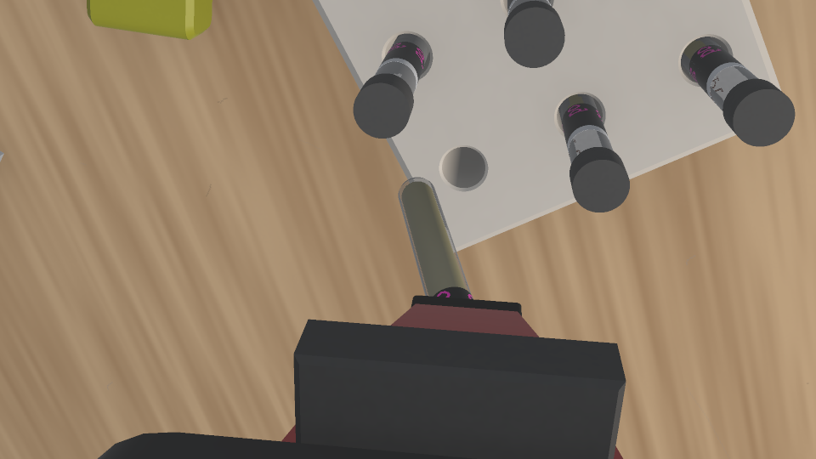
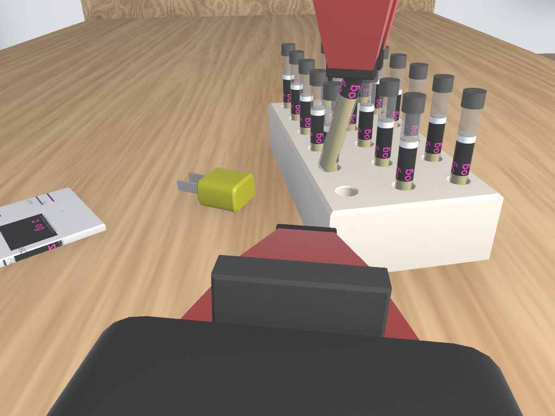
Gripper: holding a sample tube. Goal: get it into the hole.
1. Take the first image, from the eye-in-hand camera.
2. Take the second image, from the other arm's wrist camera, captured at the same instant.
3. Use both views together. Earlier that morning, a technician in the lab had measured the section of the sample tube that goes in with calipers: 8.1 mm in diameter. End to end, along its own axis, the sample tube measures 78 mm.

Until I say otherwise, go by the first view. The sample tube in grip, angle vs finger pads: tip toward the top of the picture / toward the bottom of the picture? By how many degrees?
11° up
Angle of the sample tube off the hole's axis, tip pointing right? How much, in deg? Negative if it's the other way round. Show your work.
Tip at (416, 191)
30 mm back along its center line: (442, 275)
If it were straight, that would be at (401, 249)
The difference has a component of 45.1 px right
At about 5.38 px/mm, that's 45.1 / 5.38 = 8.4 mm
Its back end leans asin(8.4 / 30) = 16° that way, so its tip points left
So: -16
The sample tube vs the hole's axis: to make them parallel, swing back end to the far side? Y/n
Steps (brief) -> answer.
Tip at (416, 191)
30 mm back along its center line: (442, 275)
If it were straight, that would be at (401, 249)
The difference has a component of 21.7 px to the far side
At about 4.83 px/mm, that's 21.7 / 4.83 = 4.5 mm
Its back end leans asin(4.5 / 30) = 9° that way, so its tip points to the near side
So: no
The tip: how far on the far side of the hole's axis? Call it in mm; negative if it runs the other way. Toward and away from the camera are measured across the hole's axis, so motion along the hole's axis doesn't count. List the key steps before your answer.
The first view: tip at (416, 191), hole at (463, 168)
The second view: tip at (326, 167), hole at (346, 191)
Let g be the gap along the axis, d the offset away from the first view's camera, and s the offset to the right in the first view
s ≈ -9.4 mm
In the first view it looks 6.1 mm out along the axis: 0.33 g + 0.94 d + 0.07 s = 6.1
In the second view it looks 10.4 mm out along the axis: 0.89 g - 0.43 d - 0.14 s = 10.4
Solving: g = 11.7 mm, d = 3.1 mm
So: 3.1
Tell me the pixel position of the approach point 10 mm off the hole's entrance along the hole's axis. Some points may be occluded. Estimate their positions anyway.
(461, 183)
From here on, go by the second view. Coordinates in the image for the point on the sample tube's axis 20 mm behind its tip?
(337, 131)
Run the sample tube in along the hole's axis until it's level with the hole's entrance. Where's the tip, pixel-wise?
(325, 190)
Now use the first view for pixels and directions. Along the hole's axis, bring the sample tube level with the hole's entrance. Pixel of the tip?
(420, 173)
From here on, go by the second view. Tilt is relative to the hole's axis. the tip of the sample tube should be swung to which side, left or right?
right
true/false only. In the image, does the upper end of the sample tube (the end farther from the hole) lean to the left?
false
